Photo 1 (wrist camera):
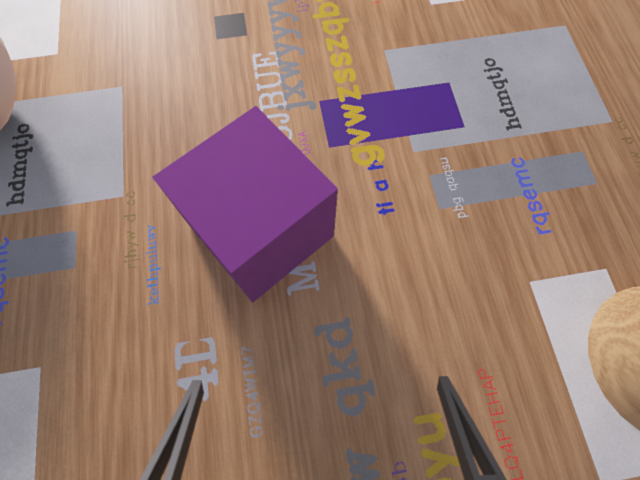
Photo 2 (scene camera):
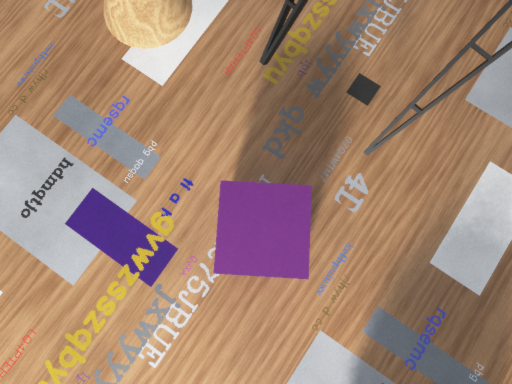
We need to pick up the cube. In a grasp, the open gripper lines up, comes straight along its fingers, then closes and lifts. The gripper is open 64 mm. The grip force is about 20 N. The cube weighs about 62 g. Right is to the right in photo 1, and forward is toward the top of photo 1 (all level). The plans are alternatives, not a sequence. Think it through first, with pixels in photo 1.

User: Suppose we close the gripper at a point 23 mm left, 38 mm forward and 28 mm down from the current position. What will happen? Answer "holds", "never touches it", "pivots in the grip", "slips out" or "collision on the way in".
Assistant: Open fingertips: [170, 277] and [345, 274]
Their height above the table: 8 mm
Way in: clear.
The fingers overlap it by 12 mm from their tips.
They meet a corner or a slope.
That's too steep for friction to hold.
Answer: slips out

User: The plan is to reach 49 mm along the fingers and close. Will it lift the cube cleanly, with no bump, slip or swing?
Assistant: Open fingertips: [233, 281] and [404, 279]
Their height above the table: 4 mm
Way in: a finger hits the cube at [231, 276].
Answer: No

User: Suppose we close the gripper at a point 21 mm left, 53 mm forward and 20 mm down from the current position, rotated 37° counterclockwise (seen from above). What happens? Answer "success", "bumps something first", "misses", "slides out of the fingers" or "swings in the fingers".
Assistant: Open fingertips: [187, 284] and [332, 181]
Their height above the table: 16 mm
Way in: clear.
The fingers overlap it by 22 mm from their tips.
Width at the pads: 40 mm
Once gripped, the pads press on it head-on.
Weight: about 62 g
Center of mass: [254, 210]
The pads can hold that.
Answer: success

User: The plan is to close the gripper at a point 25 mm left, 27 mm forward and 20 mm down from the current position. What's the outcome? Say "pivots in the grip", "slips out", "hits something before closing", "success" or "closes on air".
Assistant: Open fingertips: [151, 302] and [339, 299]
Their height above the table: 16 mm
Way in: clear.
Between the pads: nothing. They close 2 mm short of it.
Answer: closes on air

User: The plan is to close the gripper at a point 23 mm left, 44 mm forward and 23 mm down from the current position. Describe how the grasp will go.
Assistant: Open fingertips: [167, 258] and [345, 255]
Their height above the table: 13 mm
Way in: clear.
The fingers overlap it by 19 mm from their tips.
They meet a corner or a slope.
That's too steep for friction to hold.
Answer: It slips out as the fingers close.

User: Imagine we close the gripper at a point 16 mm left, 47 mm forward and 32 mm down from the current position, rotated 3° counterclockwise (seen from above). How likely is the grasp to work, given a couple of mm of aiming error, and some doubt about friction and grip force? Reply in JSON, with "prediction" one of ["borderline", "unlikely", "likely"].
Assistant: Open fingertips: [193, 262] and [360, 250]
Their height above the table: 4 mm
Way in: clear.
The fingers overlap it by 23 mm from their tips.
They only catch its edge, so the first finger pushes it aside.
Answer: {"prediction": "unlikely"}

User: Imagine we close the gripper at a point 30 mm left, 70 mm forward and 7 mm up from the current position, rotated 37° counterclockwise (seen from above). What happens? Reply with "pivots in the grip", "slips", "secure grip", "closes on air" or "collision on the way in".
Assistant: Open fingertips: [137, 204] and [307, 97]
Their height above the table: 43 mm
Way in: clear.
The fingers overlap it by 1 mm from their tips.
They meet a corner or a slope.
That's too steep for friction to hold.
Answer: slips
